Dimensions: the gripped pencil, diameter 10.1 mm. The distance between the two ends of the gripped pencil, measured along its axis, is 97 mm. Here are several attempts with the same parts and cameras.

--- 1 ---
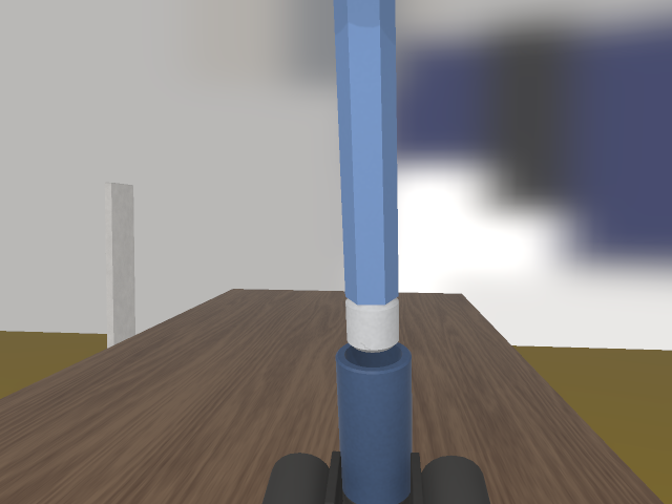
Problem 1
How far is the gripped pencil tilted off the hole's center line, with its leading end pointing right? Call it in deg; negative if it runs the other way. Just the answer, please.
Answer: 0
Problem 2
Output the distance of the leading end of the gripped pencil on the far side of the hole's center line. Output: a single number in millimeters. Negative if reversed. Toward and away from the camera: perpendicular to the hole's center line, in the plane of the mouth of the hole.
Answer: 0.0
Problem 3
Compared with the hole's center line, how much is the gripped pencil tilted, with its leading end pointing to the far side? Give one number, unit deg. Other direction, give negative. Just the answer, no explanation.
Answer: 0
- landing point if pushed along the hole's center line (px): (373, 353)
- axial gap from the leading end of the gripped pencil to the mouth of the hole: 2.3 mm

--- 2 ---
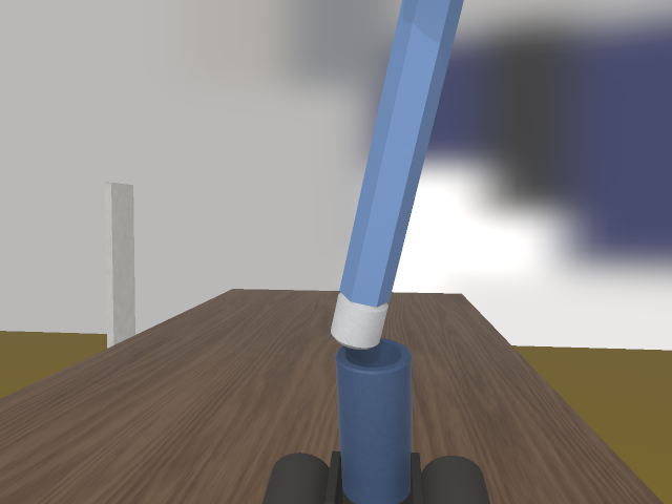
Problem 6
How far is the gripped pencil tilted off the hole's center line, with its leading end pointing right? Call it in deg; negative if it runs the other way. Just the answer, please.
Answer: -14
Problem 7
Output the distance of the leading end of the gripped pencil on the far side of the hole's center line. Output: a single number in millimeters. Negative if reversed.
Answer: +4.1
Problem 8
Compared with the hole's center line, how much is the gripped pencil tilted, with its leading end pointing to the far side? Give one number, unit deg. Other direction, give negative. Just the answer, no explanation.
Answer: +1
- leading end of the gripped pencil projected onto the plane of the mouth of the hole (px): (354, 344)
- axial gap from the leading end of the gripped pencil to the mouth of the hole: 1.1 mm

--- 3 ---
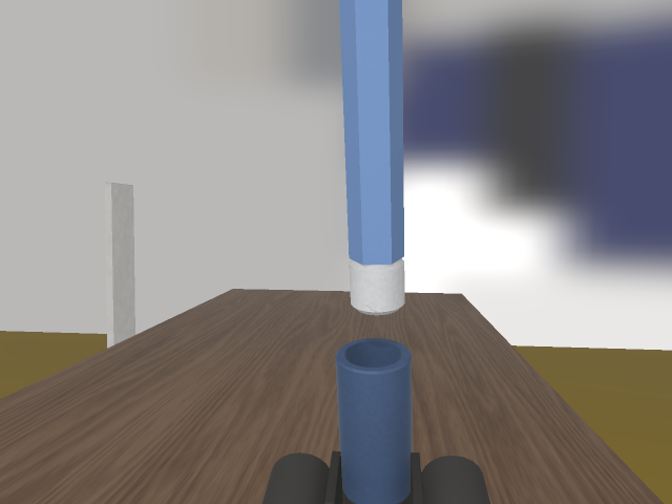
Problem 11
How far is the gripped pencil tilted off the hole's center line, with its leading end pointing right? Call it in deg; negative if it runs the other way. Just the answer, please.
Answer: 0
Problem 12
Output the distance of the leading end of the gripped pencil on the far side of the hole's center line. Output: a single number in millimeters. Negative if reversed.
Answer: -1.5
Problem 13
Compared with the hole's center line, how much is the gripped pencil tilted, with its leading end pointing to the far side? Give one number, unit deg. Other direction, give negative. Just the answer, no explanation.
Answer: 0
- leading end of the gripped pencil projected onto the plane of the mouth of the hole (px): (378, 357)
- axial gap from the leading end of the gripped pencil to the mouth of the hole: 10.5 mm

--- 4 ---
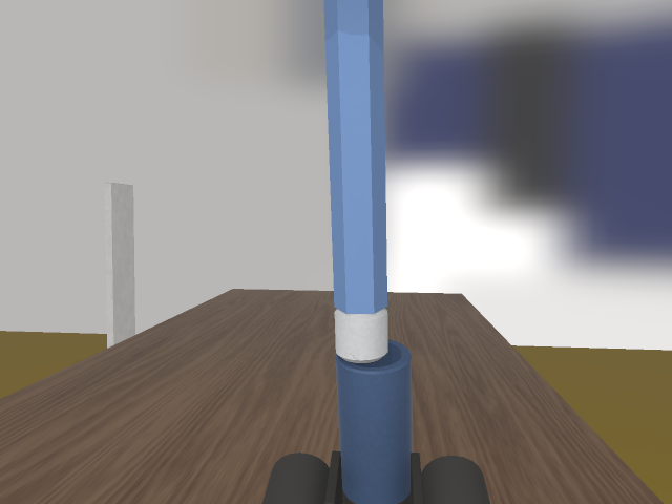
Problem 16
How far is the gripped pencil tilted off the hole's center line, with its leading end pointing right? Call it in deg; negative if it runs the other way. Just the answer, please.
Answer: 0
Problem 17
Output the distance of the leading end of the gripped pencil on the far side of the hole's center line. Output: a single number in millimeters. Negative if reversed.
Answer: -1.4
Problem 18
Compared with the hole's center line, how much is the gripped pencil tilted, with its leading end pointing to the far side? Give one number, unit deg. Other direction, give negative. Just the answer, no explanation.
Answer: -5
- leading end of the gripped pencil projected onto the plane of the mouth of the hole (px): (362, 357)
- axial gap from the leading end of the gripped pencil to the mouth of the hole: 0.5 mm

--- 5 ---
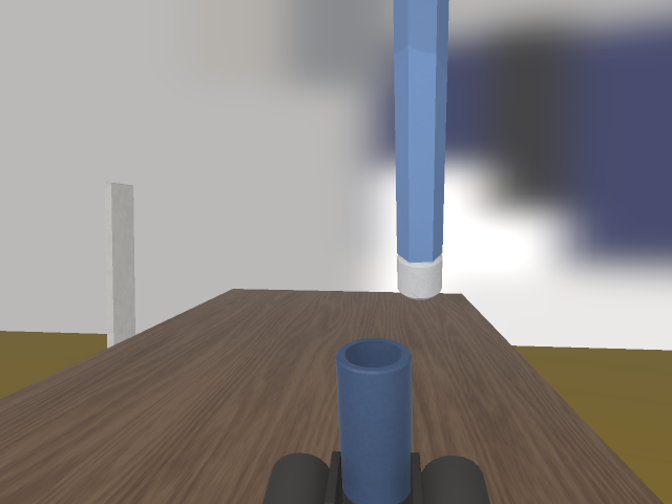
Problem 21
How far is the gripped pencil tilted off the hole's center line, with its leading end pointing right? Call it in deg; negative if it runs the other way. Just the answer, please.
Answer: 0
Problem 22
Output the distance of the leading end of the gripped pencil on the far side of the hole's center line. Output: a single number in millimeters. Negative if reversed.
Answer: +22.8
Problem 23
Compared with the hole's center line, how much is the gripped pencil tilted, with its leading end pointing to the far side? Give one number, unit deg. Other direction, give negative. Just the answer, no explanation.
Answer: +10
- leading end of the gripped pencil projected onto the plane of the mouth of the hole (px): (419, 308)
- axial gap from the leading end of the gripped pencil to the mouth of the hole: 4.5 mm

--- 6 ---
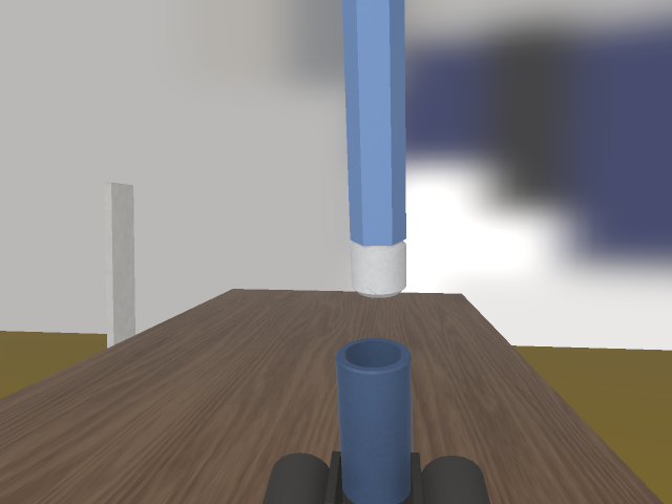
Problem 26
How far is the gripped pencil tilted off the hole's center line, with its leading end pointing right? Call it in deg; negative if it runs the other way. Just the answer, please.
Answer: 0
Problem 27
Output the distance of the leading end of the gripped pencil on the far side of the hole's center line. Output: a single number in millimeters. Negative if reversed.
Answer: -1.8
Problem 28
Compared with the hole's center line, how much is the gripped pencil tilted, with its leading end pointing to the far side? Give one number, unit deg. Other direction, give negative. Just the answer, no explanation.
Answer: -1
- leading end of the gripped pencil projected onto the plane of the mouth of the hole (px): (380, 357)
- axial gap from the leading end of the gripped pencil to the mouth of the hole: 13.9 mm

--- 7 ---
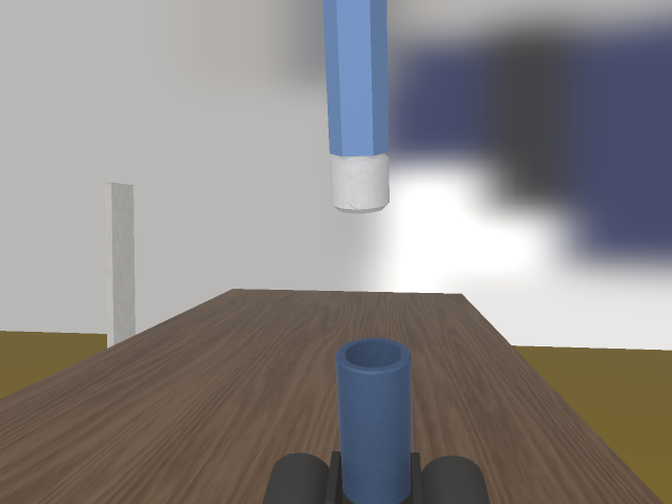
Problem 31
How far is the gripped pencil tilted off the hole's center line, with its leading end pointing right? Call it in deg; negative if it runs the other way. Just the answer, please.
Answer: 0
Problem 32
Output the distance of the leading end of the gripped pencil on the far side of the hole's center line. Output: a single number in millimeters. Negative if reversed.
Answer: -2.9
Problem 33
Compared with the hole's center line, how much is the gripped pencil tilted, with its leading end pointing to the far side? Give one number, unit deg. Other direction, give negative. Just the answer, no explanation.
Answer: +1
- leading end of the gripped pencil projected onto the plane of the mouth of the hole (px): (365, 360)
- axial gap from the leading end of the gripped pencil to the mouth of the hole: 29.8 mm

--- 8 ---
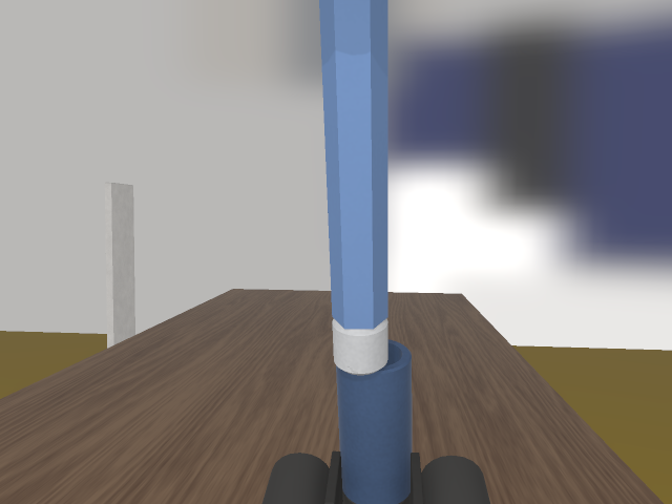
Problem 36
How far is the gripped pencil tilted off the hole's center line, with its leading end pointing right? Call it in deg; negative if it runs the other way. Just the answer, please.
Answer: -1
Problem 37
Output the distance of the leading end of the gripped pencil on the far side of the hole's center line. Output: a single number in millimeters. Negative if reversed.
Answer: -4.7
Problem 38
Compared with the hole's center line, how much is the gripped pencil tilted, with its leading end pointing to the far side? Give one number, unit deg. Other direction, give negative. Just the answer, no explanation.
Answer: +5
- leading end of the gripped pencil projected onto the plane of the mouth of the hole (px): (360, 365)
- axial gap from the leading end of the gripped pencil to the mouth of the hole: 0.5 mm
